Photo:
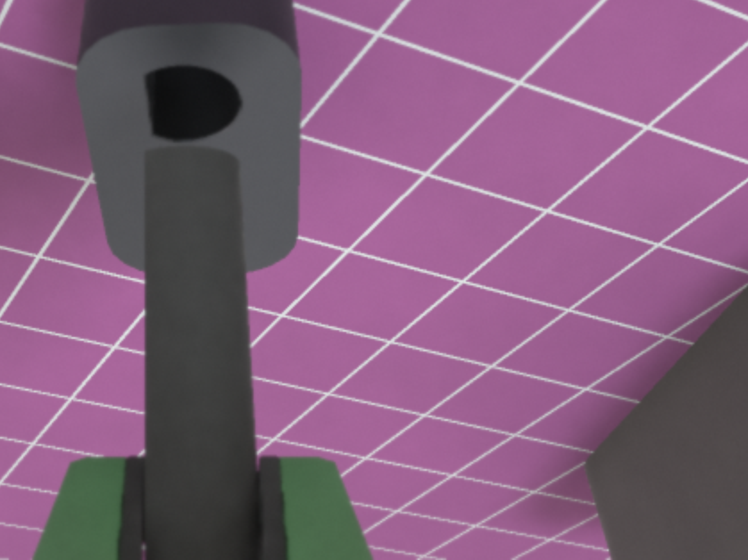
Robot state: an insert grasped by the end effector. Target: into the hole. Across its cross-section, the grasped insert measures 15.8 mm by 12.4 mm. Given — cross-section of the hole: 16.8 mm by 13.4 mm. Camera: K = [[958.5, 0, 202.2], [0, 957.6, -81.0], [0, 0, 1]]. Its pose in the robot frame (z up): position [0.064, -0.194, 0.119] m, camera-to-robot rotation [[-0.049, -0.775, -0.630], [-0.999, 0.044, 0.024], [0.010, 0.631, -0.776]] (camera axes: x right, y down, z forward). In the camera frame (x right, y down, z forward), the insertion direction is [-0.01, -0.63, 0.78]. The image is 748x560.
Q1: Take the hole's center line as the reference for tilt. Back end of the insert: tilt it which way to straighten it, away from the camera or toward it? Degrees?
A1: Toward the camera, 17°
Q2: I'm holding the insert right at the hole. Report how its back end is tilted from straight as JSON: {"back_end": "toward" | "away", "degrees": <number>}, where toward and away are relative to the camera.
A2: {"back_end": "away", "degrees": 17}
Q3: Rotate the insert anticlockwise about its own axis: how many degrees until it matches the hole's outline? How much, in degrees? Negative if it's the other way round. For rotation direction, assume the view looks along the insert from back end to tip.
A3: 3
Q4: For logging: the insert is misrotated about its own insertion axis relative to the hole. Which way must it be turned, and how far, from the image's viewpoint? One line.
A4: counterclockwise 3 degrees
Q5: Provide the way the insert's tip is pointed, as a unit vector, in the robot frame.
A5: [0.29, 0.01, -0.96]
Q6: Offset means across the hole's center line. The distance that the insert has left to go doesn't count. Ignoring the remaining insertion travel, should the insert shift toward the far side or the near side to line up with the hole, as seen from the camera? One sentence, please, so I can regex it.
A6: It should shift toward the far side.
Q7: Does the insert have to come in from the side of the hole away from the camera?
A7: No
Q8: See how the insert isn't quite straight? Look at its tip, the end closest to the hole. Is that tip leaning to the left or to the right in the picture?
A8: Left
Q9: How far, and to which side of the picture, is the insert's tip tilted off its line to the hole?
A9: 2° to the left
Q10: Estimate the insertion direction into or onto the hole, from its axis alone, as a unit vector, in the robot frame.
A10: [0.00, 0.00, -1.00]
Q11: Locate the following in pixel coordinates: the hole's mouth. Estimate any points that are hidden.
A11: (183, 105)
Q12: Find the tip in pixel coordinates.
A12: (180, 167)
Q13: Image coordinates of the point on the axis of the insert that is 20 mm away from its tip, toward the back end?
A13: (184, 327)
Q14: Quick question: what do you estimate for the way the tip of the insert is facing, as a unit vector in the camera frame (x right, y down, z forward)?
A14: [-0.03, -0.83, 0.56]
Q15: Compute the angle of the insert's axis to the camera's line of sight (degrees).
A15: 71
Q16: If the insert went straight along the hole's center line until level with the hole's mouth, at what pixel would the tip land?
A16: (181, 89)
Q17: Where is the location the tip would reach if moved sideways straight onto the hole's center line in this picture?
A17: (182, 182)
